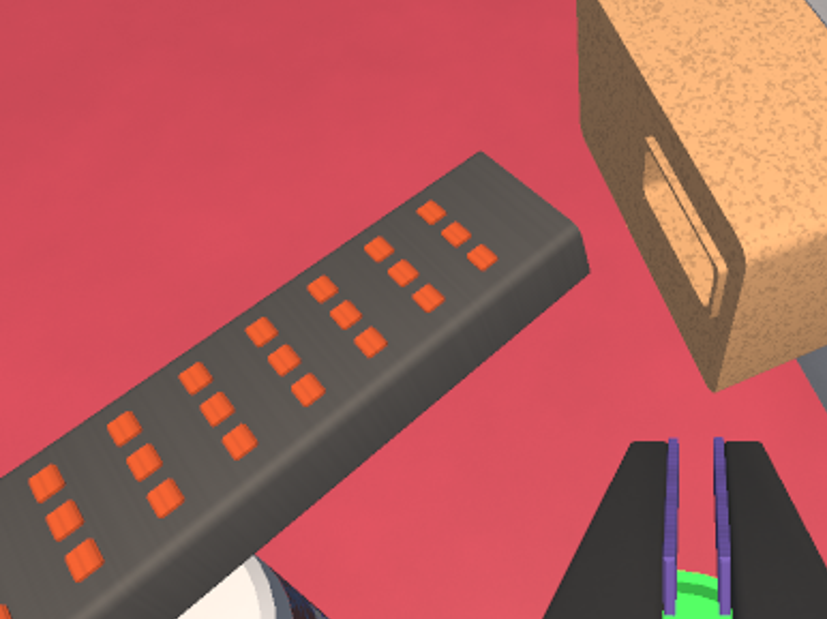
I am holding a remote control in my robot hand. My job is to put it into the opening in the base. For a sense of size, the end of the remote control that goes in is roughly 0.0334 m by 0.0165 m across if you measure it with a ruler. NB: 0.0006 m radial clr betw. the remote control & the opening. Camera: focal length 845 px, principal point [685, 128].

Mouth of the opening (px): [675, 227]
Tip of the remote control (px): [533, 211]
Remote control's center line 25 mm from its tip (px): [433, 286]
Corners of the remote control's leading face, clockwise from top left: [476, 146], [580, 227], [592, 277], [493, 197]
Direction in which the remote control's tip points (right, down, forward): [0.69, -0.54, 0.49]
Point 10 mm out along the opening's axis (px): [633, 242]

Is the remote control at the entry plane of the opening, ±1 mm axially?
No
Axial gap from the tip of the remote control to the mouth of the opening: 28.2 mm

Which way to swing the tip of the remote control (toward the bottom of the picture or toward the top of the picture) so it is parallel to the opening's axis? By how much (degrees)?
Down, 19°

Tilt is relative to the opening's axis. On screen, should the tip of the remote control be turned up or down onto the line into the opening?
down

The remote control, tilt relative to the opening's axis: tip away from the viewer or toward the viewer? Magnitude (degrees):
Away, 10°

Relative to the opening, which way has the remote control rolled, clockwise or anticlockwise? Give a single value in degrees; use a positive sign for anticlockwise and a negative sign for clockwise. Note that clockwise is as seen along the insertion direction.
9
